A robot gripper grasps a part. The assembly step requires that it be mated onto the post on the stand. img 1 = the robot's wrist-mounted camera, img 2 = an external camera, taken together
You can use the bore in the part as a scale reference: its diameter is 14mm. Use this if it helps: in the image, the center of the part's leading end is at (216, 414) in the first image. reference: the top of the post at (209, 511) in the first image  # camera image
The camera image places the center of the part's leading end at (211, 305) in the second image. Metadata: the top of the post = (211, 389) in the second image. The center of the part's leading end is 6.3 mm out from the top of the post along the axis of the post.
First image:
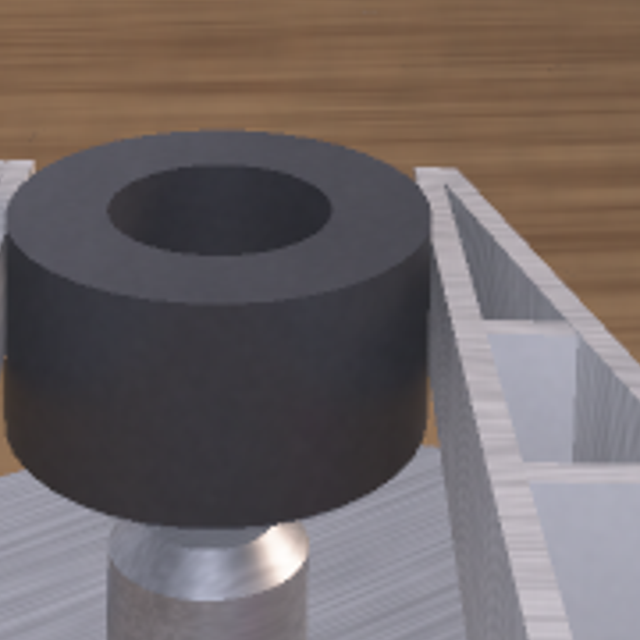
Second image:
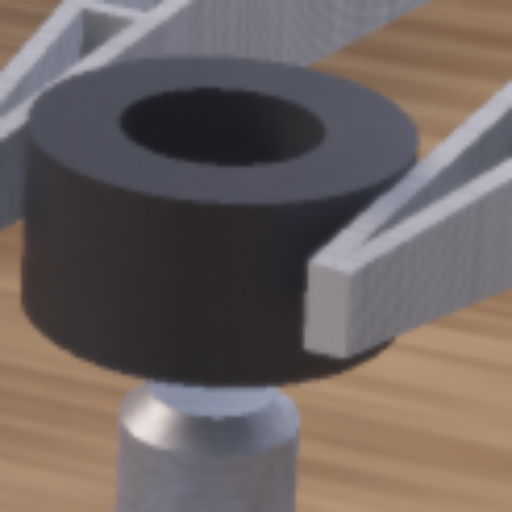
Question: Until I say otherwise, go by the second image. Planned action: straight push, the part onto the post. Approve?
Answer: Yes. It's lined up and straight, so slide it straight on.
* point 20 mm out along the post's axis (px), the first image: (215, 202)
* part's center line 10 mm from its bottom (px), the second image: (219, 172)
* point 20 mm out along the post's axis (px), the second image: (225, 123)
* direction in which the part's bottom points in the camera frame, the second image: [-0.02, 0.91, 0.41]
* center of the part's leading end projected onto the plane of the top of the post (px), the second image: (206, 387)
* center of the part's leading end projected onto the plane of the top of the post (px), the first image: (214, 511)
